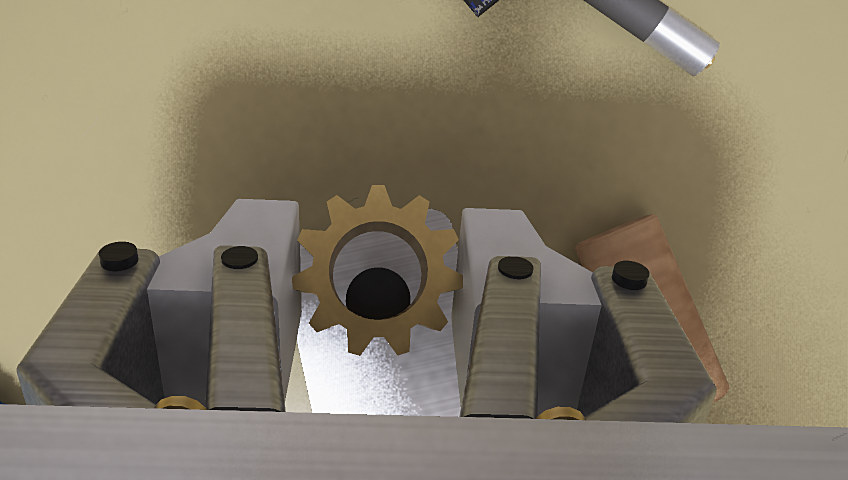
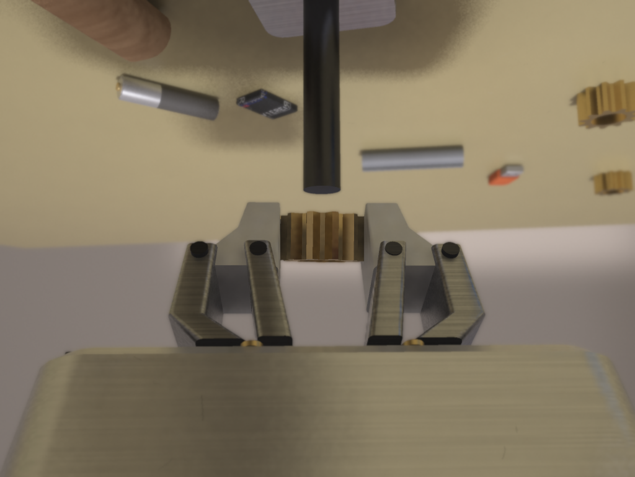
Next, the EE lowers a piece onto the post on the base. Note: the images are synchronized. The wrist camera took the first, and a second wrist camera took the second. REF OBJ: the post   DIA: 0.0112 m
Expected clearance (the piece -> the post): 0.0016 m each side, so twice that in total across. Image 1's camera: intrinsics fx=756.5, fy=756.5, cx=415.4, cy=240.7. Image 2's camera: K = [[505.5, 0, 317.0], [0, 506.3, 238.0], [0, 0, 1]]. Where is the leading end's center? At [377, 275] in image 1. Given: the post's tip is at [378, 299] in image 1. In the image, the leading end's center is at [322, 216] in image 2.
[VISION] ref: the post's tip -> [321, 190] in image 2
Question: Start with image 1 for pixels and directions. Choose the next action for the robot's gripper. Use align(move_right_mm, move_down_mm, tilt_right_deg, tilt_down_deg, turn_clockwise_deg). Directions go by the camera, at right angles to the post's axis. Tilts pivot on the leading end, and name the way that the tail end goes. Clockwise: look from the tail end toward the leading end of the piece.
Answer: align(0.2, 4.3, -1, 3, 0)
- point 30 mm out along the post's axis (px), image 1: [378, 306]
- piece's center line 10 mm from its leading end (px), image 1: [378, 271]
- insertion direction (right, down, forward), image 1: [-0.05, 0.05, 1.00]
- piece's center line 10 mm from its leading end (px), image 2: [321, 249]
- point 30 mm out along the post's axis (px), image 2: [322, 292]
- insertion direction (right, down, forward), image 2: [0.00, -0.99, 0.14]
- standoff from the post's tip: 7.3 mm
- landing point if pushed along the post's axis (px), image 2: [322, 193]
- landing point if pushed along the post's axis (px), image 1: [377, 275]
